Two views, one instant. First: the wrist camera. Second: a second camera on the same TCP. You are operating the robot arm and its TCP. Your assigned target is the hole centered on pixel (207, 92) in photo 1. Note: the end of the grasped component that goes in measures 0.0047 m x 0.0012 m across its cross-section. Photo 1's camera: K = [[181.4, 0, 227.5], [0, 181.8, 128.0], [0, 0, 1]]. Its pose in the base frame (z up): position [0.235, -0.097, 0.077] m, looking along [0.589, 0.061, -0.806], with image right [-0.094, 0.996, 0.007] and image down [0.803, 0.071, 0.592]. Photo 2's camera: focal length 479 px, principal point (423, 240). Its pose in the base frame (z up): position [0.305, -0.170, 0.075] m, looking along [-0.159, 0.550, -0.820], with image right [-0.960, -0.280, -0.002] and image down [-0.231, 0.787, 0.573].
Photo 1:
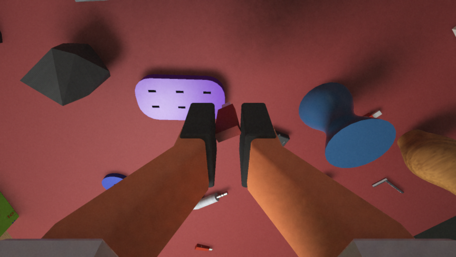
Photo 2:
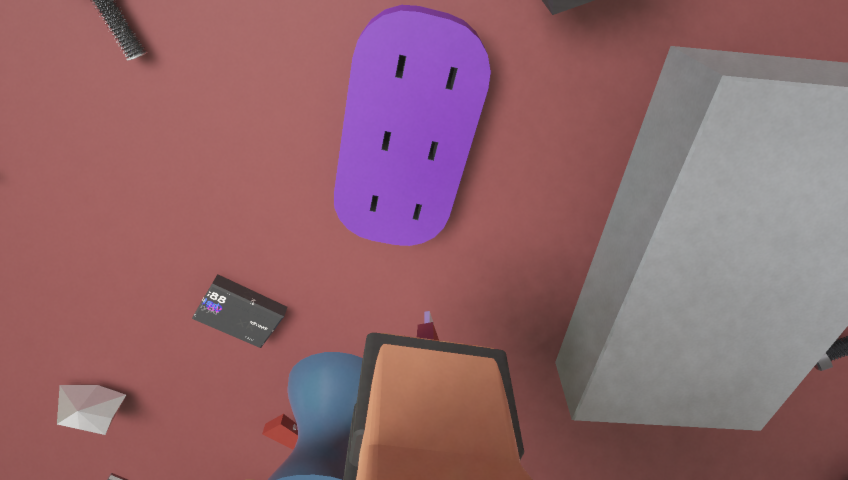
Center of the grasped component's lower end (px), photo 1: (226, 104)
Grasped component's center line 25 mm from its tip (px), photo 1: (227, 132)
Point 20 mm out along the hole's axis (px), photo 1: (204, 107)
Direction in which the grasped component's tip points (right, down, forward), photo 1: [-0.03, -0.59, 0.81]
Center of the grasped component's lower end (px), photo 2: (429, 317)
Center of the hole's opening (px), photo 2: (417, 212)
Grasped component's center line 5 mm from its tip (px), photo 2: (429, 333)
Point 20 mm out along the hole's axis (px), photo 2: (416, 256)
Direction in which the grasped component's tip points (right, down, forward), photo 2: [0.00, -0.59, 0.81]
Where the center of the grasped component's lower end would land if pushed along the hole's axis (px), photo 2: (428, 253)
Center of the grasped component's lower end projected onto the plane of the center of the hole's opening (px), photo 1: (226, 84)
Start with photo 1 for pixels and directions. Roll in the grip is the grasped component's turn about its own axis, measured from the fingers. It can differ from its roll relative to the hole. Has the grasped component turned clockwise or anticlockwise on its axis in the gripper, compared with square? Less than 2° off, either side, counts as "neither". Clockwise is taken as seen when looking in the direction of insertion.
Anticlockwise
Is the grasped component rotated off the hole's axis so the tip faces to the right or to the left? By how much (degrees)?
Left, 1°
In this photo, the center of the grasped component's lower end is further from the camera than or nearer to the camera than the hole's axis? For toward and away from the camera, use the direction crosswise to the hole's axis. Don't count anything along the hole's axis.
Nearer
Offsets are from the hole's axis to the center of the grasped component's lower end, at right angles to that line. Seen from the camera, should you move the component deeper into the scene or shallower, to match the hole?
Deeper
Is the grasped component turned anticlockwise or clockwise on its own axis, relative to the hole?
Anticlockwise
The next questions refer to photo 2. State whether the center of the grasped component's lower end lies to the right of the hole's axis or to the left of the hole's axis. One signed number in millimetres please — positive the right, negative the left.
3
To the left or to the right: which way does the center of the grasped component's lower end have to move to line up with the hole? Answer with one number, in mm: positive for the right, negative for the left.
-3
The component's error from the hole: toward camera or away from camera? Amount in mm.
Away from camera, 14 mm.
